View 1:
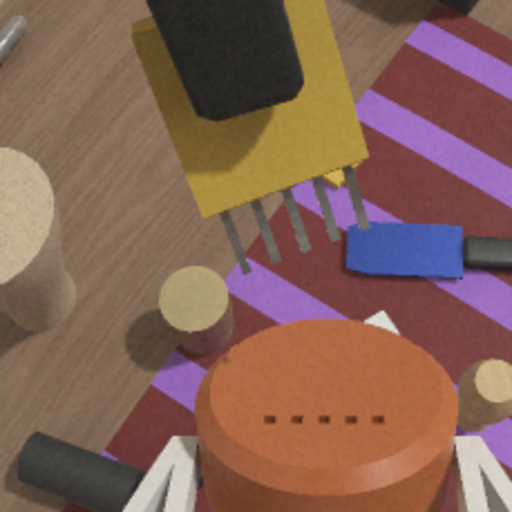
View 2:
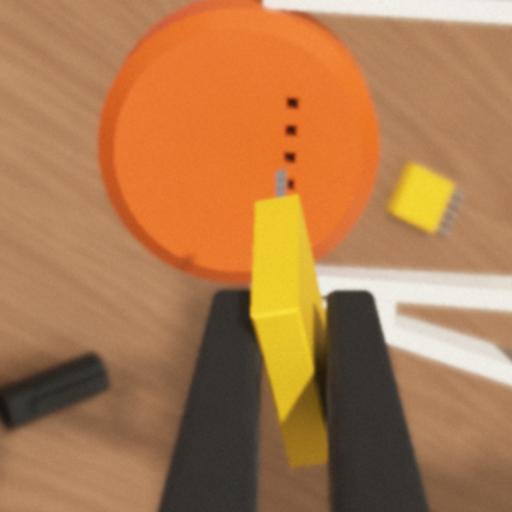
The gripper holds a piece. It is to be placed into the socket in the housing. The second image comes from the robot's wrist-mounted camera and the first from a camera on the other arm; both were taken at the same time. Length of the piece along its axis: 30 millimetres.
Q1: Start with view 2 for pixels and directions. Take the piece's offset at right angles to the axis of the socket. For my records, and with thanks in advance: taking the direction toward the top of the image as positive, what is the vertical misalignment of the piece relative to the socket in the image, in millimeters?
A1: -1.9 mm
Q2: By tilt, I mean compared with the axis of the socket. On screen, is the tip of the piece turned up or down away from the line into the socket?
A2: up
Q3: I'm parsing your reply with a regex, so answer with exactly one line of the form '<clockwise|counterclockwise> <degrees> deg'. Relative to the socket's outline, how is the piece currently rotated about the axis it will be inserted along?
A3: counterclockwise 14 deg
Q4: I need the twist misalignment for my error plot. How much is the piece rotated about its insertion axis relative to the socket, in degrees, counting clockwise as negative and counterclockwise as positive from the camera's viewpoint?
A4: 14°
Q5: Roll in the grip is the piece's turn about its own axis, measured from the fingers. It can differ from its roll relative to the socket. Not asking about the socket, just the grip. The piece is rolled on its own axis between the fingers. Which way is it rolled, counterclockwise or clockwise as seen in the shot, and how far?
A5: Counterclockwise, 11°
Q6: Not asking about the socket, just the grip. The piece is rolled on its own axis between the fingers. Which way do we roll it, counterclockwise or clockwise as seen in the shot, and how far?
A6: Clockwise, 11°
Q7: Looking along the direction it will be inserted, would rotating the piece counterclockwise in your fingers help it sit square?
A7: No
